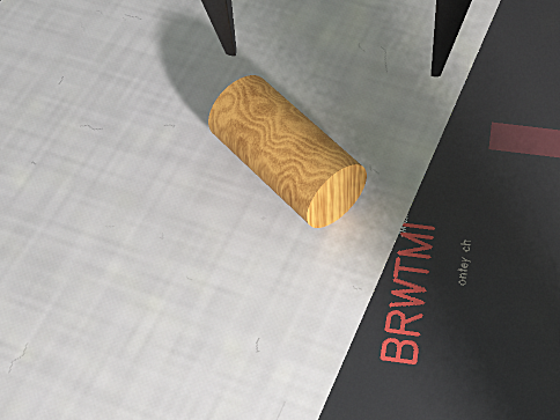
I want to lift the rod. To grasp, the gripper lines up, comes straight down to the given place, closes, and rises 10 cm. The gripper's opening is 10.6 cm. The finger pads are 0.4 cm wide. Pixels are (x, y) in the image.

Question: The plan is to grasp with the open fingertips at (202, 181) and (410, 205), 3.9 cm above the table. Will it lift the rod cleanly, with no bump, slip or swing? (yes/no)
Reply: no
